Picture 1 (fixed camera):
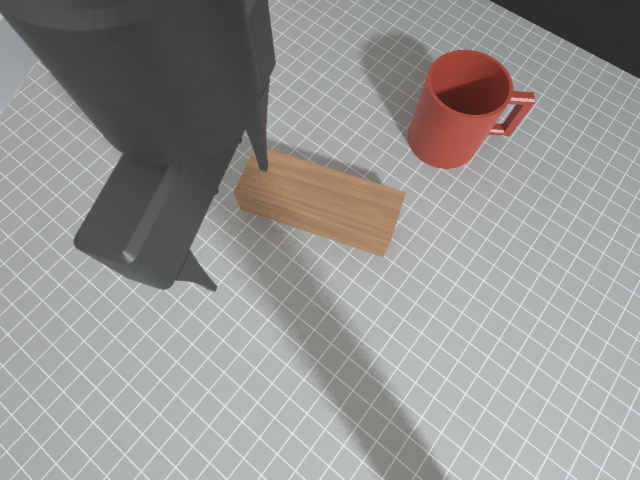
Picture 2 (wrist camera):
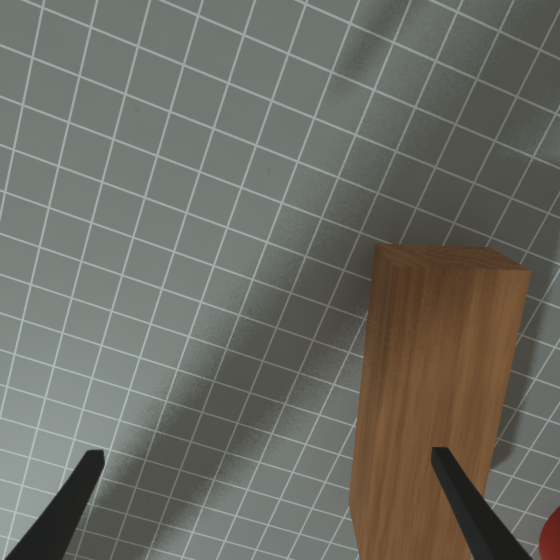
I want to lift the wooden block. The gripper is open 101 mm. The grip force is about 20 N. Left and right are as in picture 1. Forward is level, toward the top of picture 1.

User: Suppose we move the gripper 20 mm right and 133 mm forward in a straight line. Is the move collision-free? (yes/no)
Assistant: yes
